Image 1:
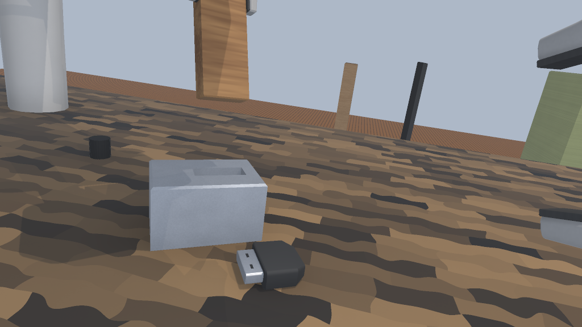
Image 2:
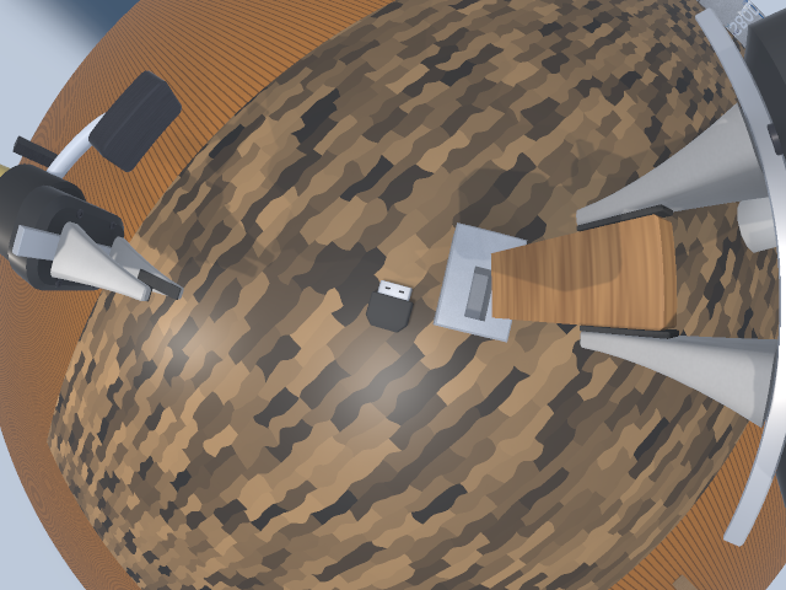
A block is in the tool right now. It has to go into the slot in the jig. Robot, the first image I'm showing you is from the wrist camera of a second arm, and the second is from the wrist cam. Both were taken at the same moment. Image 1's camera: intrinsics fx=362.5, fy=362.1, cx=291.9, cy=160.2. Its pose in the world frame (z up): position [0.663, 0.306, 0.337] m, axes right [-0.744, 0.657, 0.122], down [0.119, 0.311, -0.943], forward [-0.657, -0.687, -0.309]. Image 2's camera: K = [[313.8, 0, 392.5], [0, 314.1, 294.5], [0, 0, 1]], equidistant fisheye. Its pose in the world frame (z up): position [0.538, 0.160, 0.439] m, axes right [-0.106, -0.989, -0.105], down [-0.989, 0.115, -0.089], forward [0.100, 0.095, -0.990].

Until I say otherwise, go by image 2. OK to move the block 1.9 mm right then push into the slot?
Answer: No. That move goes the wrong way. Tilt the block's tail end 21° left and 4° up in the image, pivoting on its leading end. Roll it 15° clockwise, as seen from its tail end. Move the block 1.9 mm left. Then slide it straight in.

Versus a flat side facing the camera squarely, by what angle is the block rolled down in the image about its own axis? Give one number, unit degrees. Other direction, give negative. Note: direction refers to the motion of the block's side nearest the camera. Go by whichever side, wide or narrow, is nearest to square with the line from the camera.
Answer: -4
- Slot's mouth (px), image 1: [219, 171]
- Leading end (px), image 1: [223, 99]
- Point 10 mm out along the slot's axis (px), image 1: [220, 155]
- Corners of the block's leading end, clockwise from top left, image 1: [198, 99], [204, 96], [247, 100], [240, 103]
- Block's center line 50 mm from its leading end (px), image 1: [220, 14]
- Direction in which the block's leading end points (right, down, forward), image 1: [0.04, 1.00, -0.02]
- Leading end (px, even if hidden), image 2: [500, 285]
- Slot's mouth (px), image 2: [480, 293]
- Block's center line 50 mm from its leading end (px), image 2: [584, 279]
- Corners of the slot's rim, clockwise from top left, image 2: [475, 265], [495, 270], [484, 321], [463, 316]
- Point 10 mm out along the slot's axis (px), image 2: [483, 291]
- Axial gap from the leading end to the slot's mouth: 43.5 mm
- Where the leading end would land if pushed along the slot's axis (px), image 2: [483, 294]
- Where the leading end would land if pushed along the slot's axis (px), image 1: [218, 170]

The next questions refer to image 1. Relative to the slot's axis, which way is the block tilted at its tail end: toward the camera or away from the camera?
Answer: Away
